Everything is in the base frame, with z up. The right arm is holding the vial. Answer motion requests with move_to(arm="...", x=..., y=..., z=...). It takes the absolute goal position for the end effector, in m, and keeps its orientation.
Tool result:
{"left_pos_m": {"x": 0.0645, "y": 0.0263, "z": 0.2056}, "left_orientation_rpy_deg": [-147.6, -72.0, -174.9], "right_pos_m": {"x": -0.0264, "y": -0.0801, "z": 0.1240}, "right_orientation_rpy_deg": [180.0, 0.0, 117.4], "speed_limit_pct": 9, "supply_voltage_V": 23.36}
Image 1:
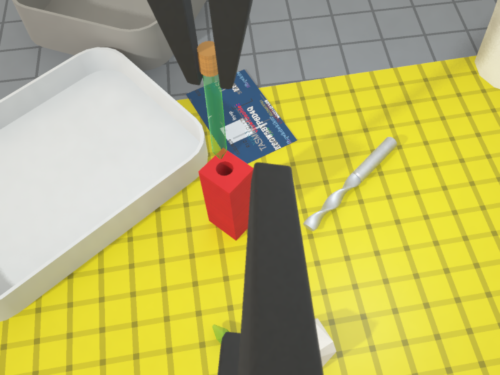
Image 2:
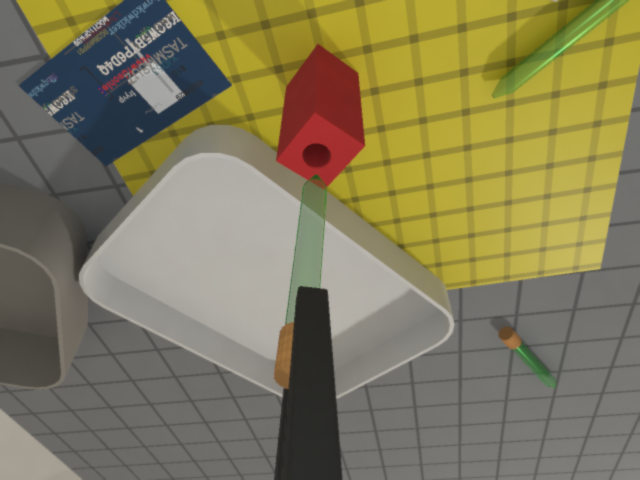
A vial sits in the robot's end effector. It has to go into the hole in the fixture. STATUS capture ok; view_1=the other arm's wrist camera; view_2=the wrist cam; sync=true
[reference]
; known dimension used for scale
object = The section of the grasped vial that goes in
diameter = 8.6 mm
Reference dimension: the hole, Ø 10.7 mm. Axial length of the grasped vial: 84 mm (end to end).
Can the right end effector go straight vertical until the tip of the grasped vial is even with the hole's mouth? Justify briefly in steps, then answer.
Now at {"x": -0.0264, "y": -0.0801, "z": 0.1240}
Move by {"x": 0.0000, "y": 0.0000, "z": -0.0111}
x: -0.0264 + 0.0000 = -0.0264
y: -0.0801 + 0.0000 = -0.0801
z: 0.1240 - 0.0111 = 0.1129
So: move_to(arm="right", x=-0.0264, y=-0.0801, z=0.1129)
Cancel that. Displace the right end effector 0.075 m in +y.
move_to(arm="right", x=-0.0264, y=-0.0051, z=0.1240)
